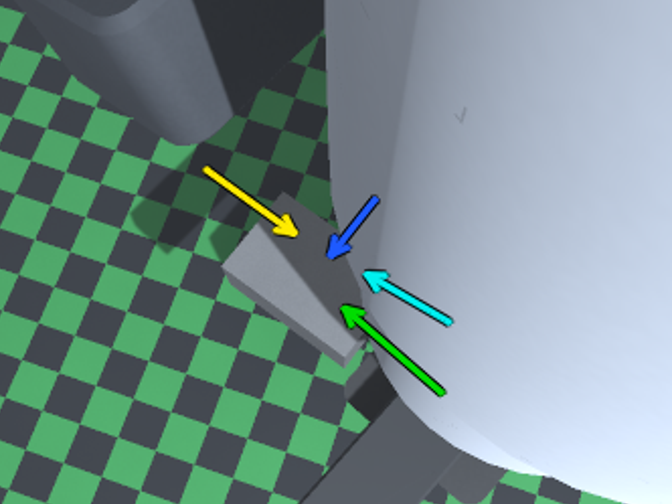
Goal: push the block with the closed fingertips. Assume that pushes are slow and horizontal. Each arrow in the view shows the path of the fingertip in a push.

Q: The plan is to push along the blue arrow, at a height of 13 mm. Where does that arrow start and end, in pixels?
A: From [375, 199] to [331, 255]

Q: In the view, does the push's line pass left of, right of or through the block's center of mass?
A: Through it

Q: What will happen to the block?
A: It slides along with almost no turn.
